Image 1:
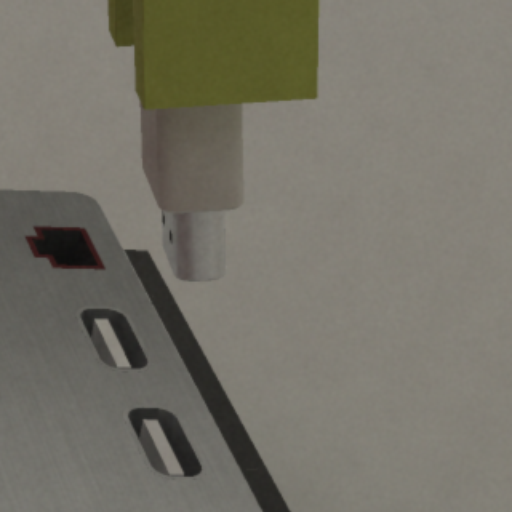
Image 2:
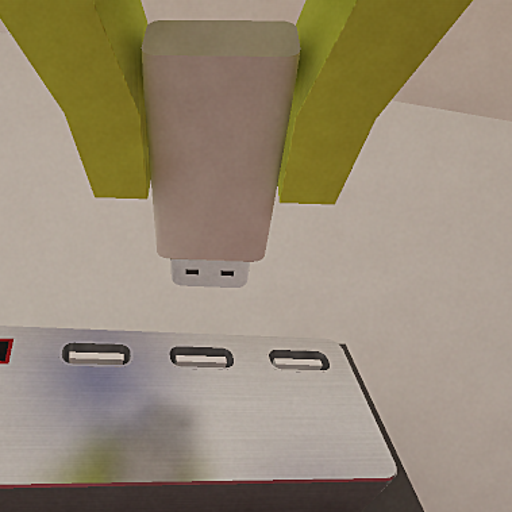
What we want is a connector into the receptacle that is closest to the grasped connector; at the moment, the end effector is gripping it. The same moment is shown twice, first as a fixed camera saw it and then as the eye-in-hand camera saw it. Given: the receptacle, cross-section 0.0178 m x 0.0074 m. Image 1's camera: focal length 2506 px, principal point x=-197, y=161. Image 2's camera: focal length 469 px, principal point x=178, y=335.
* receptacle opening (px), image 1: x=164, y=441
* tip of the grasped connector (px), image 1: x=193, y=260
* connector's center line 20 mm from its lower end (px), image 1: x=190, y=122
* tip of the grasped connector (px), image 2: x=209, y=275
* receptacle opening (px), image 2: x=202, y=357
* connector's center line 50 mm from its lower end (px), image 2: x=220, y=40
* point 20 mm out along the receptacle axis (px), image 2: x=217, y=302
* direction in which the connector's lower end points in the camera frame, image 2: [0.02, 0.58, 0.82]
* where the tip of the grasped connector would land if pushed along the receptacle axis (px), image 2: x=189, y=356
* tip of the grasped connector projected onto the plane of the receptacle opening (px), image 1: x=159, y=428
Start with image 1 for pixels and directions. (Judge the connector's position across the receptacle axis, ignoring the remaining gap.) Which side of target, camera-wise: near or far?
Far.
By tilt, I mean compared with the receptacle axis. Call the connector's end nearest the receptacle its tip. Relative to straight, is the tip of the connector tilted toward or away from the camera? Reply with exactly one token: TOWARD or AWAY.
TOWARD
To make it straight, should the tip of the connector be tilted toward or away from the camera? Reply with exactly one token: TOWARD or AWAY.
AWAY
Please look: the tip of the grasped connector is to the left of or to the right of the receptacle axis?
left
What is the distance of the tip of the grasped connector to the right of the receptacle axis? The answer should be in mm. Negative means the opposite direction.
-1
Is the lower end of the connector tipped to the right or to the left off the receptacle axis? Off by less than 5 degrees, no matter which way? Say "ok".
right
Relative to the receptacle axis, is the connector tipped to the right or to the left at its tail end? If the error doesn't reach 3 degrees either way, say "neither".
left
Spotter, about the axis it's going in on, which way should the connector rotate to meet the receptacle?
Counterclockwise
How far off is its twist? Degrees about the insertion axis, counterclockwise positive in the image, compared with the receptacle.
-9
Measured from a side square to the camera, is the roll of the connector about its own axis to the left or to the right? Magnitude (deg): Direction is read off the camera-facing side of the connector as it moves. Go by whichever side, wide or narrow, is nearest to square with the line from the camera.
right, 8 degrees
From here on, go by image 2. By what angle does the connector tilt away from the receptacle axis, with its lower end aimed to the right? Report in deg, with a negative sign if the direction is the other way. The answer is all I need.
8
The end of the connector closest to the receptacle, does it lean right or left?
It leans right.
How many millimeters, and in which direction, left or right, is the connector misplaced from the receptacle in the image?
3 mm, left
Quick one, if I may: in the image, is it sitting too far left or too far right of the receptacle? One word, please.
left
